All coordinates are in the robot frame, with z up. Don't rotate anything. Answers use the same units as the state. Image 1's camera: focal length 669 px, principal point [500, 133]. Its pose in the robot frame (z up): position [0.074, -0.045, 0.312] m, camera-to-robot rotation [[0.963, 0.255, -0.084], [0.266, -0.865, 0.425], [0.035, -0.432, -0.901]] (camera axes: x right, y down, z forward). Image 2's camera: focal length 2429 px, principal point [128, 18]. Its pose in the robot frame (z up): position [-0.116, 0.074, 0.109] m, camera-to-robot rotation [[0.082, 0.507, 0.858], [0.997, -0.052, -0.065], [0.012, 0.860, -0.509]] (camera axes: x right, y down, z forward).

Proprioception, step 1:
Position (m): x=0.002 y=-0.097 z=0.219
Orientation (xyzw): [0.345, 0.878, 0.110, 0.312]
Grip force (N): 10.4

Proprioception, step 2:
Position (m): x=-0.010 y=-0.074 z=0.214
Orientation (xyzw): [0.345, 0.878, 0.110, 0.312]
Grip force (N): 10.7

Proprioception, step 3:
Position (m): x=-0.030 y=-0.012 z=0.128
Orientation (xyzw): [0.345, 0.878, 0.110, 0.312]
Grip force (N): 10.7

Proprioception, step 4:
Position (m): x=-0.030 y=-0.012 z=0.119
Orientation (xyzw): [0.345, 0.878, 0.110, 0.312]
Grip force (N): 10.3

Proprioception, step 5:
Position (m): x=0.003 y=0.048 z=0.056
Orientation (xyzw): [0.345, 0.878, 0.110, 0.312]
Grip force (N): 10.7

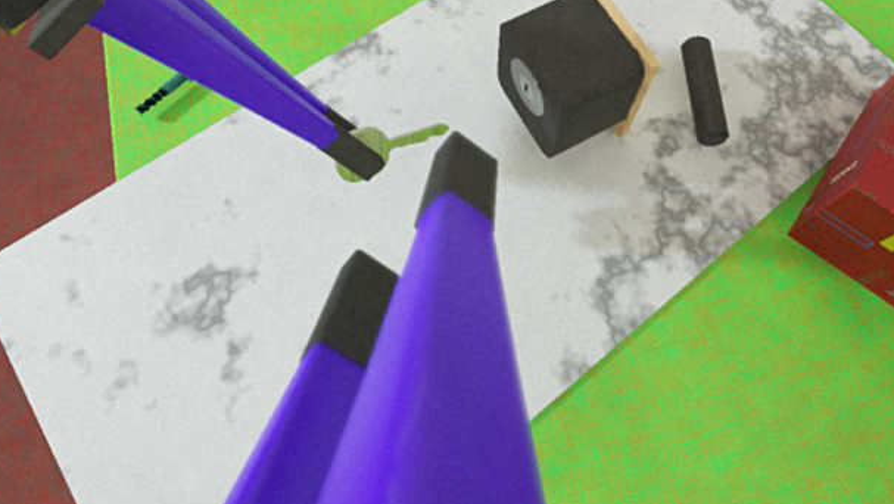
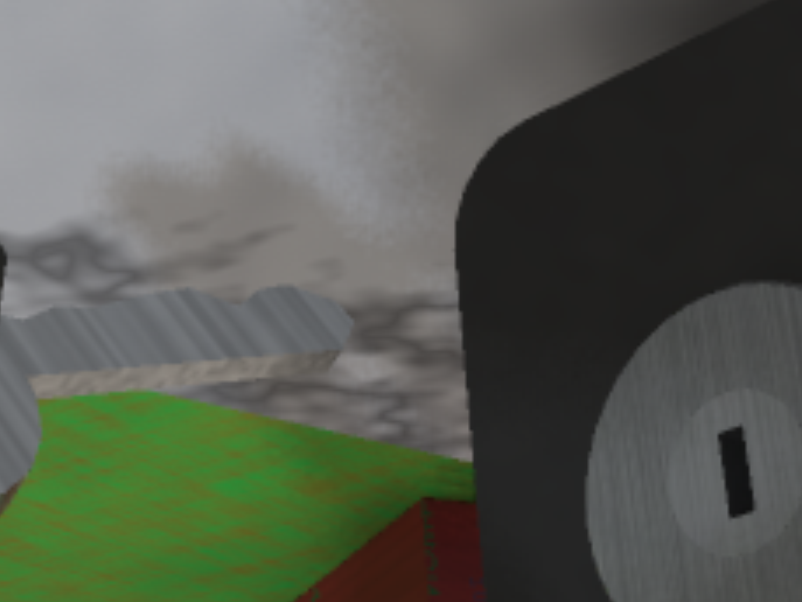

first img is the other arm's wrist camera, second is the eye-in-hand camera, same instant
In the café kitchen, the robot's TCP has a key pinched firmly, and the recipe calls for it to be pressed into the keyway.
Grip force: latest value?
10.7 N
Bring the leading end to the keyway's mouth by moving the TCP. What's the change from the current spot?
x=0.028 y=0.029 z=0.001
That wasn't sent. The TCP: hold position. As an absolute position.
x=0.003 y=0.048 z=0.056
